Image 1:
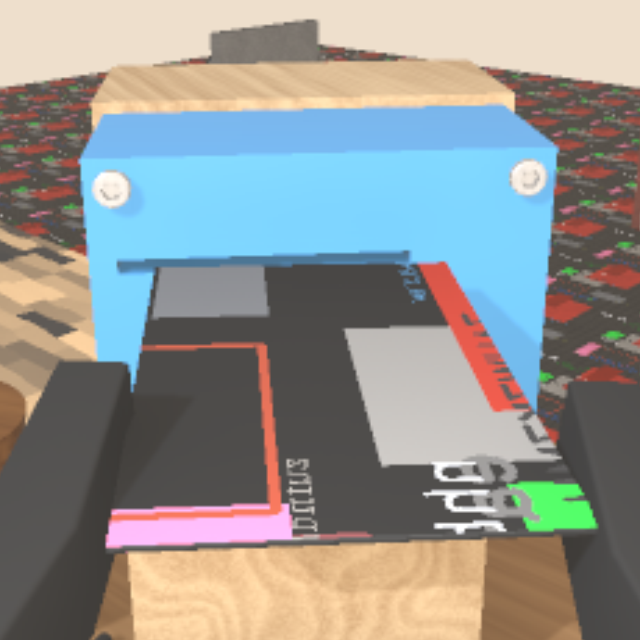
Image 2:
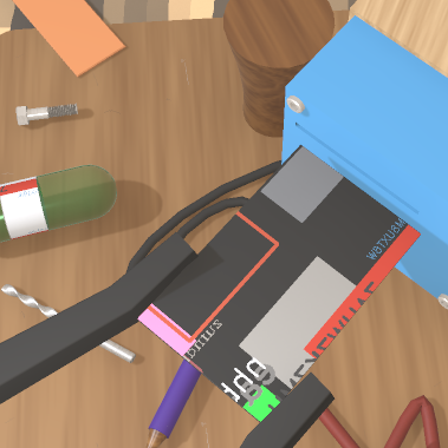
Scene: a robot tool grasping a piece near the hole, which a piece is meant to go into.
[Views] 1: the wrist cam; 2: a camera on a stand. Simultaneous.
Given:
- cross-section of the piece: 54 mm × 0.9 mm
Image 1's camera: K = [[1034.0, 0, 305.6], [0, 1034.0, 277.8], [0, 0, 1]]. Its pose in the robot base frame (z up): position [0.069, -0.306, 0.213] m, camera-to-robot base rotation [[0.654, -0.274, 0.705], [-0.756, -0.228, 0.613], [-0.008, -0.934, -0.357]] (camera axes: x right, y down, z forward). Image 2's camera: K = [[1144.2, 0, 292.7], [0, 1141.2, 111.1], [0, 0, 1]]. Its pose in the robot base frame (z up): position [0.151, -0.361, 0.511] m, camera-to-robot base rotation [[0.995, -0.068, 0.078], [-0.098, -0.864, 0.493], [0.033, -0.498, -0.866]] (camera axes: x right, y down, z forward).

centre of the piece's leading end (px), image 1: (301, 266)
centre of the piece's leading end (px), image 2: (359, 188)
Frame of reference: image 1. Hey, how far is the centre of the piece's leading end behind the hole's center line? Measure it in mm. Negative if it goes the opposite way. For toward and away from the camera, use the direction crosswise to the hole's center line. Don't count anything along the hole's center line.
-0.3
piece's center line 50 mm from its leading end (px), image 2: (269, 290)
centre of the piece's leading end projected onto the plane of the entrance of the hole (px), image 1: (299, 255)
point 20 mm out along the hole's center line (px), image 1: (269, 301)
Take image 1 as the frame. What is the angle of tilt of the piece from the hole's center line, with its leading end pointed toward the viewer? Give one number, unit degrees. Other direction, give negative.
0.0
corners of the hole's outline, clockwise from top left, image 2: (295, 121), (419, 211), (417, 214), (295, 125)
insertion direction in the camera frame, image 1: [-0.08, -0.36, 0.93]
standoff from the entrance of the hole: 6.2 mm
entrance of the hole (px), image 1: (265, 262)
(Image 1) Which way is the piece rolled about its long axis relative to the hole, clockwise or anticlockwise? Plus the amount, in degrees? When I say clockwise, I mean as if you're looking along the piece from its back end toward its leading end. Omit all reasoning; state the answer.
clockwise, 0.8 deg
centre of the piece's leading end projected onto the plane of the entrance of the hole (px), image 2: (370, 176)
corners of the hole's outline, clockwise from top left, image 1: (116, 260), (410, 250), (409, 264), (118, 274)
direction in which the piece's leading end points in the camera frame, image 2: [0.63, -0.66, 0.40]
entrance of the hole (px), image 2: (355, 167)
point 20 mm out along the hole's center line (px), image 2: (321, 206)
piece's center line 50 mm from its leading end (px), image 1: (327, 389)
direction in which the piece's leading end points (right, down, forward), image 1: [-0.08, -0.36, 0.93]
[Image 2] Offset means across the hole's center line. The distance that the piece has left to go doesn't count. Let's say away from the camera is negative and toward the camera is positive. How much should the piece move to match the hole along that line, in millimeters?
-2.7 mm
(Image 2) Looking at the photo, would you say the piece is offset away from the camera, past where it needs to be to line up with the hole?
No
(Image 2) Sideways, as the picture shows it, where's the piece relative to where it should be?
Too far right
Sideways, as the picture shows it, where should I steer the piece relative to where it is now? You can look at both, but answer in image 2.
Further left
